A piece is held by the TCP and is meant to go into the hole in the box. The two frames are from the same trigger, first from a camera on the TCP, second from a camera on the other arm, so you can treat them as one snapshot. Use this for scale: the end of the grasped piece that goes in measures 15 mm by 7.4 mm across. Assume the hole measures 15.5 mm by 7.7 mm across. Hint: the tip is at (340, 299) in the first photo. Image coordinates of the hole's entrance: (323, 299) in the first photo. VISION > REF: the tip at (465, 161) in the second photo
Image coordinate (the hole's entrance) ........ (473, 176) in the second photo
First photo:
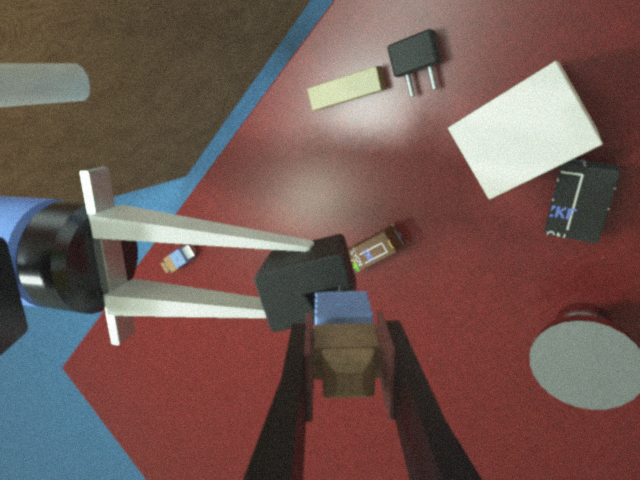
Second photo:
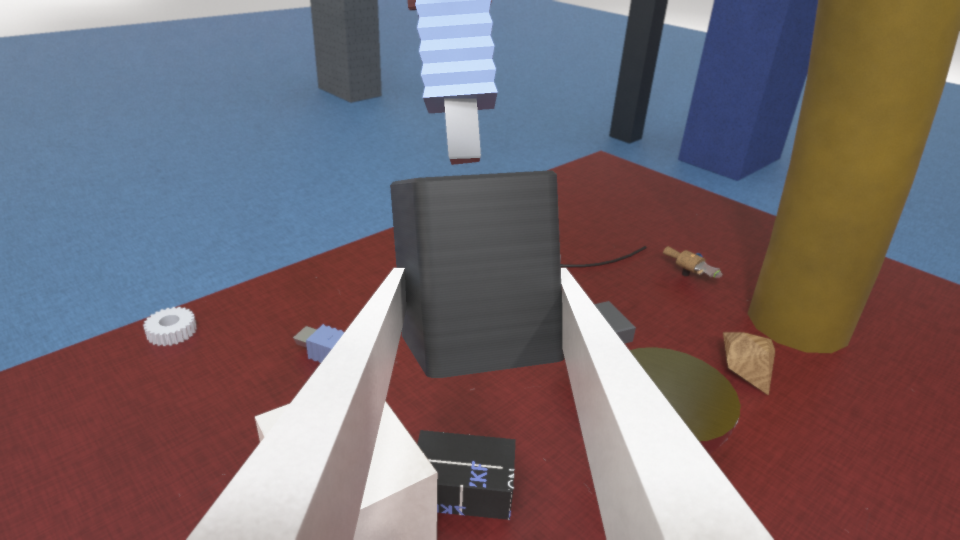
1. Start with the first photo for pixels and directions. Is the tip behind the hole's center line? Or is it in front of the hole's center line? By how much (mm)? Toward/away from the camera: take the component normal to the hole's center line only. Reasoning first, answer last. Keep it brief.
The first photo: tip at (340, 299), hole at (323, 299)
The second photo: tip at (465, 161), hole at (473, 176)
Let g be the gap along the axis, d the offset away from the first photo's camera, and s the offset to the right in the first photo
s ≈ 7.1 mm
In the first photo it looks -1.2 mm out along the axis: 0.39 g + 0.92 d - 0.04 s = -1.2
In the second photo it looks 3.7 mm out along the axis: 1.0 g - 0.01 s = 3.7
Solving: g = 3.8 mm, d = -2.6 mm
So: 2.6 mm in front
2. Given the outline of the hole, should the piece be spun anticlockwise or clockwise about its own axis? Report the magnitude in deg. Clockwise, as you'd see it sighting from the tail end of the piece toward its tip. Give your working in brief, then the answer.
Across its tip, its midline runs from (324, 299) to (356, 298)
Matched to the hole, that would run from (324, 303) to (356, 295)
So it's rolled about 14° clockwise
So: 14° anticlockwise
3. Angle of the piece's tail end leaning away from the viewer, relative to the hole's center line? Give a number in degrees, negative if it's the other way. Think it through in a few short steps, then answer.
Tip at (340, 299)
50 mm back along its center line: (346, 358)
If it were straight, that would be at (336, 360)
The difference has a component of 3.3 px toward the viewer
At about 2.87 px/mm, that's 3.3 / 2.87 = 1.1 mm
Its tail end leans asin(1.1 / 50) = 1° that way, so its tip points away from the viewer
So: -1
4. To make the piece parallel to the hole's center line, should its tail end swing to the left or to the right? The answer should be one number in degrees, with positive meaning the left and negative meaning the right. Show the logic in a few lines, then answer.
Tip at (340, 299)
50 mm back along its center line: (346, 358)
If it were straight, that would be at (336, 360)
The difference has a component of 9.8 px to the right
At about 3.21 px/mm, that's 9.8 / 3.21 = 3.1 mm
Its tail end leans asin(3.1 / 50) = 4° that way, so its tip points to the left
So: 4
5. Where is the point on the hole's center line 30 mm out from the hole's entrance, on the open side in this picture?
(318, 330)
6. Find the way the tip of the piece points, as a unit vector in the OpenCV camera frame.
[0.01, -0.24, 0.97]
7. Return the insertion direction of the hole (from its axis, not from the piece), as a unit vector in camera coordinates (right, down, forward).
[0.07, -0.25, 0.96]
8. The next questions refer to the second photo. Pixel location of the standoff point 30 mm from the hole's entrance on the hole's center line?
(465, 39)
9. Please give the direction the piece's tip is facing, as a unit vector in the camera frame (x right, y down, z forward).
[0.07, 0.99, 0.07]
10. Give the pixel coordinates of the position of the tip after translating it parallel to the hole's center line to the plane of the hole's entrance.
(466, 177)
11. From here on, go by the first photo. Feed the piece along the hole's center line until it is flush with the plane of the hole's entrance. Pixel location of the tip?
(340, 295)
